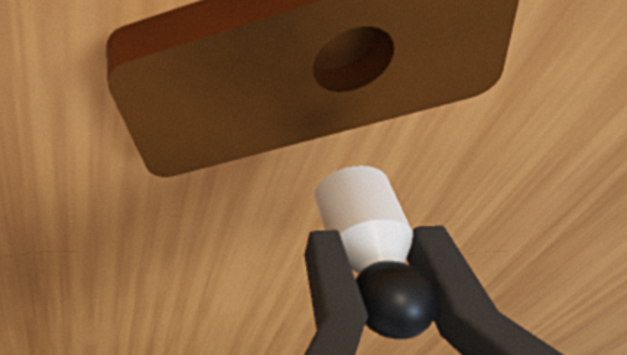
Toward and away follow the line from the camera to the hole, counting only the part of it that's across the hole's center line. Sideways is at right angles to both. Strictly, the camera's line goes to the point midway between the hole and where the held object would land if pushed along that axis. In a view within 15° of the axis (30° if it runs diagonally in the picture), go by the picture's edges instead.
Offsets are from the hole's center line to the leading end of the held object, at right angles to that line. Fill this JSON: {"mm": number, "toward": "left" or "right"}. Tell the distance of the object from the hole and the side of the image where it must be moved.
{"mm": 15, "toward": "right"}
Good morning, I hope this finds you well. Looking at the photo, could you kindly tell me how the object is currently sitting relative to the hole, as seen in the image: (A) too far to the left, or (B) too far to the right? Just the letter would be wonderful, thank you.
A
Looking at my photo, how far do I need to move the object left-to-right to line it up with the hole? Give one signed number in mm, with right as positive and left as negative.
+15 mm
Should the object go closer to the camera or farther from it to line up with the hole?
Closer
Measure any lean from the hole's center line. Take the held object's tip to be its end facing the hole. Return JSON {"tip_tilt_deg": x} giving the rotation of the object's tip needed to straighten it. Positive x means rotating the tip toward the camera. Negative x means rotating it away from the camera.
{"tip_tilt_deg": 3.3}
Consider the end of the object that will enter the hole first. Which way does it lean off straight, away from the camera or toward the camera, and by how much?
Away from the camera, 3.3°
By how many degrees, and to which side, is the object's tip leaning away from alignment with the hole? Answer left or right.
2.6 degrees, right
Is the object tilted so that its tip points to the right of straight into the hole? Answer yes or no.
yes
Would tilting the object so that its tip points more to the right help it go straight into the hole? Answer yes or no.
no
